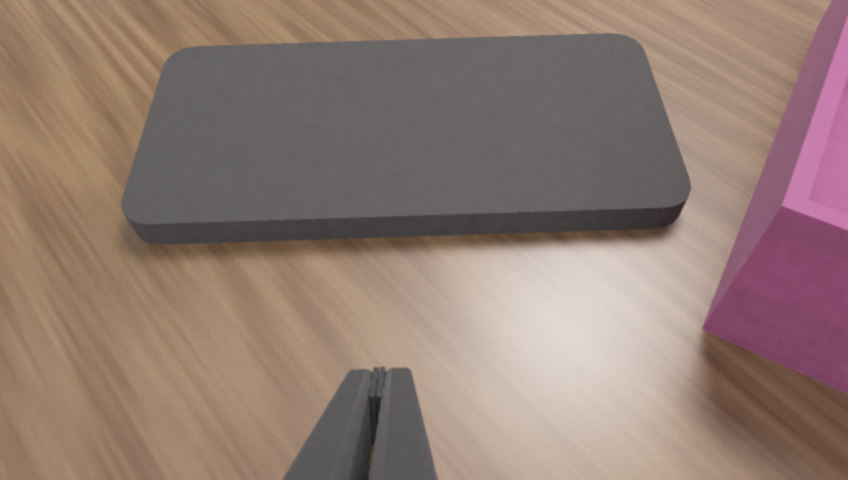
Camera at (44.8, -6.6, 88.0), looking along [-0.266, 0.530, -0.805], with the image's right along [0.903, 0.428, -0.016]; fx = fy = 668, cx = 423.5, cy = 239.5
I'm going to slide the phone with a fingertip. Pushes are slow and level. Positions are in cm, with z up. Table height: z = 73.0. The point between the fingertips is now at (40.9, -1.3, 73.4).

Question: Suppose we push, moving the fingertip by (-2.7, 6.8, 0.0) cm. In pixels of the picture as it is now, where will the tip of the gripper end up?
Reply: (407, 159)

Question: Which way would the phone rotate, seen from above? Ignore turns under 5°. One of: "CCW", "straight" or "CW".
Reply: straight
